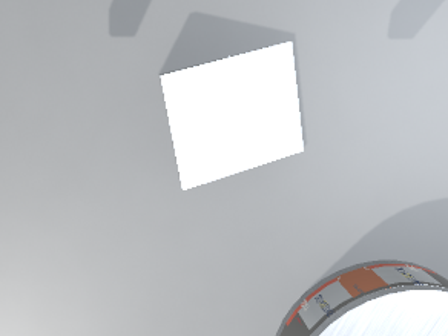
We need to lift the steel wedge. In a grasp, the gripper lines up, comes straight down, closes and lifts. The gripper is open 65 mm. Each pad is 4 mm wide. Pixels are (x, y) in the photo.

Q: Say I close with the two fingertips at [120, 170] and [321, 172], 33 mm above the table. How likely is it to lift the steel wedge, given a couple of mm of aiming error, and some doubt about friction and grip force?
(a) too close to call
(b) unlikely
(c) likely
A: b
